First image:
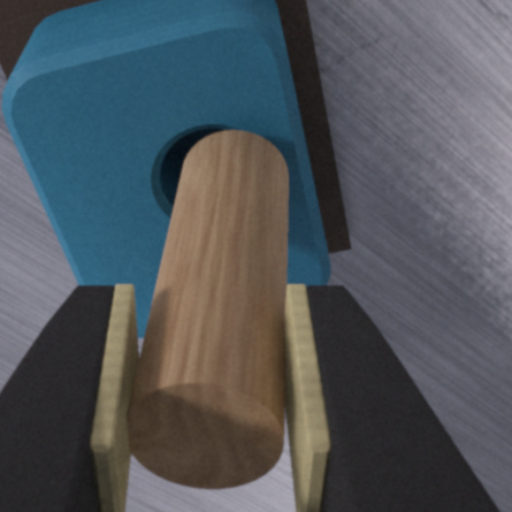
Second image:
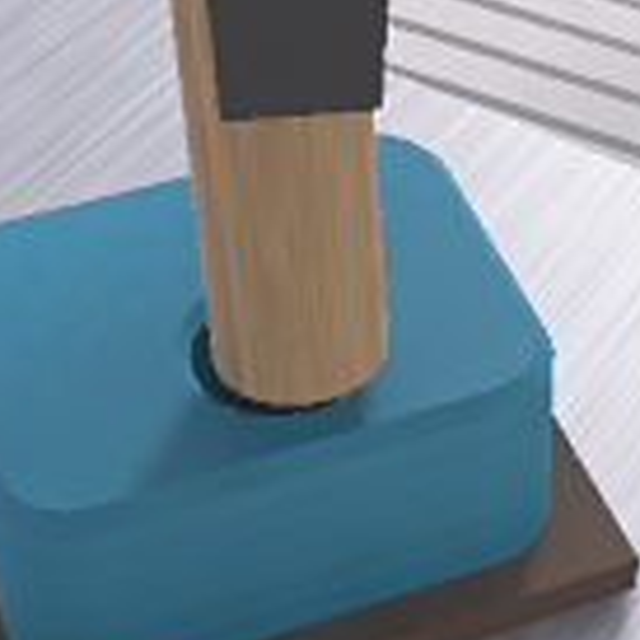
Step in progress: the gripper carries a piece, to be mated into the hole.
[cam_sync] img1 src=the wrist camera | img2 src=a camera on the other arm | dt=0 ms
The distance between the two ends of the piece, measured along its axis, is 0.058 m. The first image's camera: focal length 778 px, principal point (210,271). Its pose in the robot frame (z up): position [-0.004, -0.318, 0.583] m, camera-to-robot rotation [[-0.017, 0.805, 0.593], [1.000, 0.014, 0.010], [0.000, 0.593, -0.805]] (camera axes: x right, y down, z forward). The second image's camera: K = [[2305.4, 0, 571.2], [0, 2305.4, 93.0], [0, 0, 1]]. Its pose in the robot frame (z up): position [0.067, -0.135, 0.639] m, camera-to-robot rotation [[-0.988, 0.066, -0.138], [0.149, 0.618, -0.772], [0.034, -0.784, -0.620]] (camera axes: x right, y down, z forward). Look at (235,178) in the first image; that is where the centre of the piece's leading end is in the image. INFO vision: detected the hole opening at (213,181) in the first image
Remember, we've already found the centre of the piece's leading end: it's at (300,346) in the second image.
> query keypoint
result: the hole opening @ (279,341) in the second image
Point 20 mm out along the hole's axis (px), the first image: (213,244)
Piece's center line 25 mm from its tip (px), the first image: (224,265)
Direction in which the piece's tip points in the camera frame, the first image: [0.09, -0.61, 0.79]
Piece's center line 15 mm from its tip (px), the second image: (290,234)
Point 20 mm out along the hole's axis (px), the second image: (270,202)
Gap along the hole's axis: 2.6 mm
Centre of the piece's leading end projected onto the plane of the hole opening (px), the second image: (301,363)
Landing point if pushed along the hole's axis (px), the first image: (234,170)

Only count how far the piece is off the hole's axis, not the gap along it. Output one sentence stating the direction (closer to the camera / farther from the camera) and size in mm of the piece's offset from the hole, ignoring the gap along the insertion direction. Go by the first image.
The piece is 2.0 mm closer to the camera.

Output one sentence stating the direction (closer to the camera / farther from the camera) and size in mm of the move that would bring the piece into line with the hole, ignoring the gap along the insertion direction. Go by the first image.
Move it 2.0 mm farther from the camera.

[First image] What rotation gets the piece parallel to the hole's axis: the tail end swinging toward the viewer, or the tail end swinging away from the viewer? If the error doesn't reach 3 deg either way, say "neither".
neither

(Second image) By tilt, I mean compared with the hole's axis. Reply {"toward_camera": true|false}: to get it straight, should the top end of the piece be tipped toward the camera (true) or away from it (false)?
{"toward_camera": true}

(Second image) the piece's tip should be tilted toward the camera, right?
no
